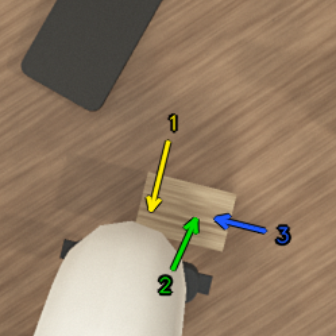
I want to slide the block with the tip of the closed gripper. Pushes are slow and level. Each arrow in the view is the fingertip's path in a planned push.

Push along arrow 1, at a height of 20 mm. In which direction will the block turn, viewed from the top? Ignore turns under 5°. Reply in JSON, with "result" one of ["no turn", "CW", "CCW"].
{"result": "CCW"}
